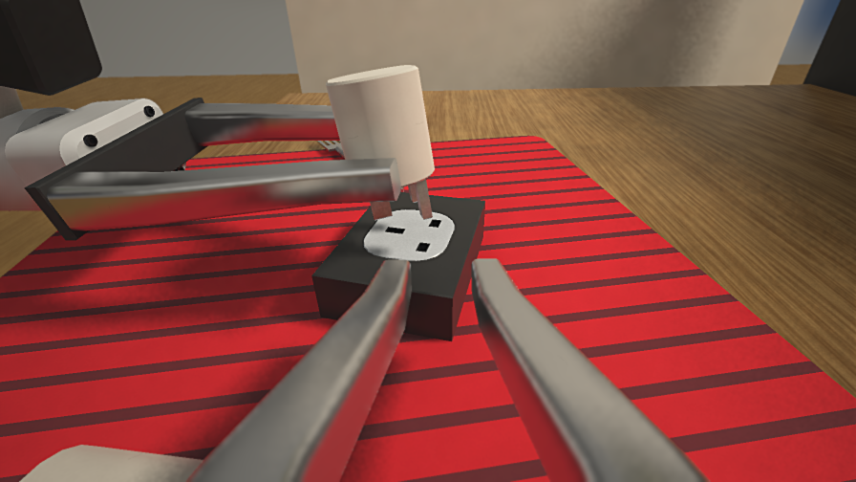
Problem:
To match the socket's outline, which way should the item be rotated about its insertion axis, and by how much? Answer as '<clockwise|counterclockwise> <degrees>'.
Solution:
clockwise 29
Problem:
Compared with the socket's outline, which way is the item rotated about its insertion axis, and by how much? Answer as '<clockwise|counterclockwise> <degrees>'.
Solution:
counterclockwise 29
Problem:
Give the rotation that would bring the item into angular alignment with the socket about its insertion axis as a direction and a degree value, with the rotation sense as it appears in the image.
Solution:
clockwise 29 deg
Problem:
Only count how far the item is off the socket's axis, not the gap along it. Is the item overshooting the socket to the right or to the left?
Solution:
left
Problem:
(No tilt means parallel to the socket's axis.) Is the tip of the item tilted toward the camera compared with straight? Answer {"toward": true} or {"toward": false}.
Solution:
{"toward": true}
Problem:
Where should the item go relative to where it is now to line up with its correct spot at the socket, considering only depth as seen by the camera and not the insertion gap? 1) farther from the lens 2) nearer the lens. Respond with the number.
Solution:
1
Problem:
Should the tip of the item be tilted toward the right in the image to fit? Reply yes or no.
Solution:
no
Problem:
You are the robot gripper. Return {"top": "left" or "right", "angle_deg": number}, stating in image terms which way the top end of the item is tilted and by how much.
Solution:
{"top": "left", "angle_deg": 8}
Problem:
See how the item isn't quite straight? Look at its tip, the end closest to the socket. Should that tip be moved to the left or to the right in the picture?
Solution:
Left
